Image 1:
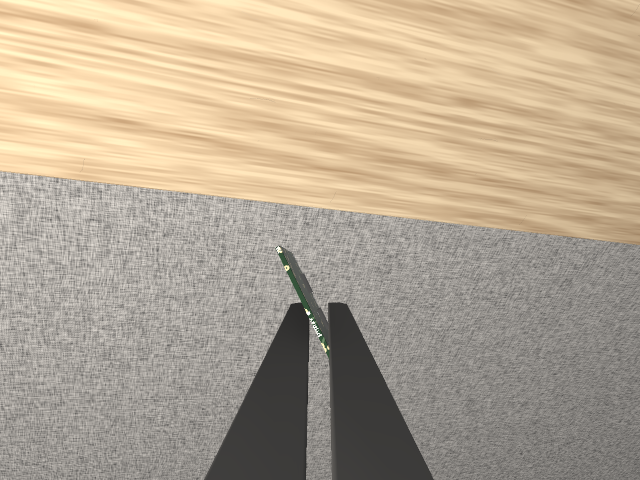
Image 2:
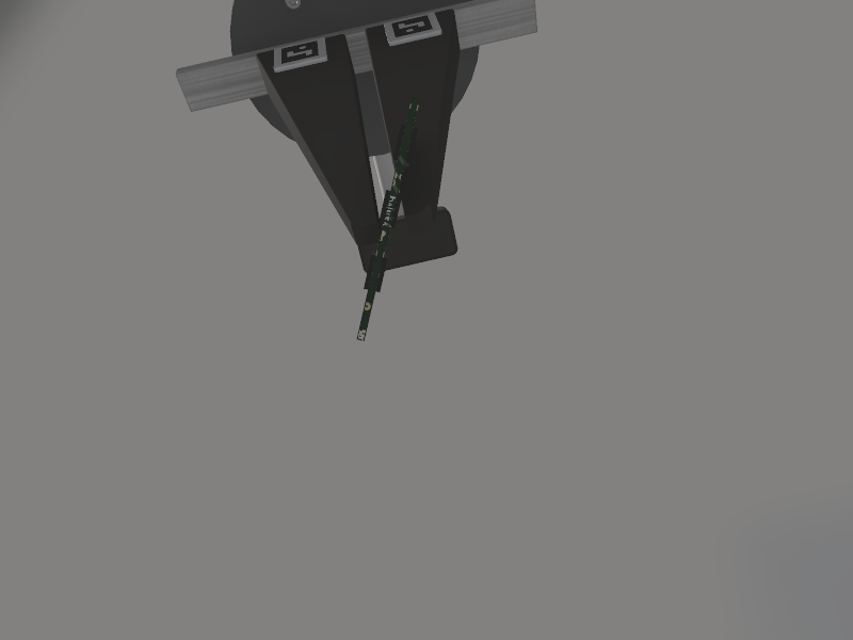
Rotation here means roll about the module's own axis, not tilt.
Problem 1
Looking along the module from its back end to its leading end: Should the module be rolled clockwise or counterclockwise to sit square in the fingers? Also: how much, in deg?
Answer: Clockwise, 26°

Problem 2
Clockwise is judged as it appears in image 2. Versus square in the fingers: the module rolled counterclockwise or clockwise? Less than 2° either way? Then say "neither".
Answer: Clockwise

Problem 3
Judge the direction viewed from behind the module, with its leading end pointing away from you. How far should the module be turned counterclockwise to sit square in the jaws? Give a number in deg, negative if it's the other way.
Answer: -26

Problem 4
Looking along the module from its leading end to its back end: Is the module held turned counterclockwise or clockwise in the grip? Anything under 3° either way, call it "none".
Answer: Clockwise
